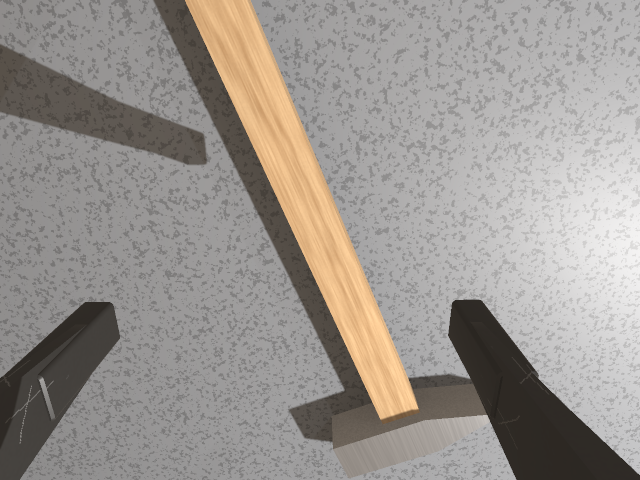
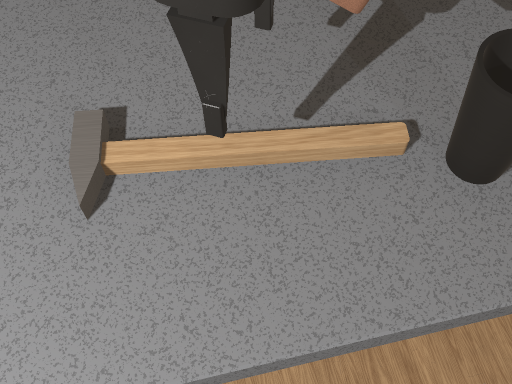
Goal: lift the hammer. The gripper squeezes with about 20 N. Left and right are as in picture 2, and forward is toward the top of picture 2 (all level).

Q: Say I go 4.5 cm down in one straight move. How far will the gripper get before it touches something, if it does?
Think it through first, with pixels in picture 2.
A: Path of the gripper's tip: [241, 75] to [243, 117]
Height above the table: 8.0 cm to 3.5 cm
Nothing is in the way.
Answer: All the way
